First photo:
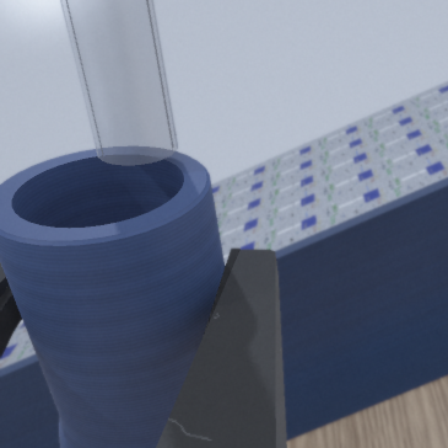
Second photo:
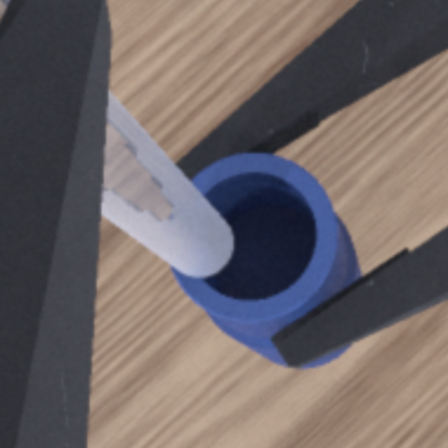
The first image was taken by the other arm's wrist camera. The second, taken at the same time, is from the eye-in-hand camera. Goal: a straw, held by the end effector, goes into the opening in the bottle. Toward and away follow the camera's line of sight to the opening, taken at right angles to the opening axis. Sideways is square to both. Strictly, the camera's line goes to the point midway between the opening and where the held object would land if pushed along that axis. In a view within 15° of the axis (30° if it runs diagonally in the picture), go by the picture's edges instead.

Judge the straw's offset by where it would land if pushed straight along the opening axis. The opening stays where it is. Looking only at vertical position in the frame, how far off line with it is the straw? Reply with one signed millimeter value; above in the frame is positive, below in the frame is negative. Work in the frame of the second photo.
-1.6 mm
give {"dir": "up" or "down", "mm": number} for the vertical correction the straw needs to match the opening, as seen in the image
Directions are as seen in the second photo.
{"dir": "up", "mm": 1.6}
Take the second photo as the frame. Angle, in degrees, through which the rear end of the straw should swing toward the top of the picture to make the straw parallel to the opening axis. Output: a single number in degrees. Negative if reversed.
0
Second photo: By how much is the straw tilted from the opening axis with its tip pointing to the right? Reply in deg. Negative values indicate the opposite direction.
1
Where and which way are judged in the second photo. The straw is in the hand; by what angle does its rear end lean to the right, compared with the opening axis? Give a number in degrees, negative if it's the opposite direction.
-1
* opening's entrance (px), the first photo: (100, 187)
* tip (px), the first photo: (138, 149)
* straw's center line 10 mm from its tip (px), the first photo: (121, 69)
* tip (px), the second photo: (200, 244)
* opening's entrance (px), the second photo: (252, 235)
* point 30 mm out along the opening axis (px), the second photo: (225, 200)
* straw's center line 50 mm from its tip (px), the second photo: (126, 177)
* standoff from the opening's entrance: 1.9 mm
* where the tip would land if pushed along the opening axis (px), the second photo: (202, 246)
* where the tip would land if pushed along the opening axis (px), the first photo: (141, 163)
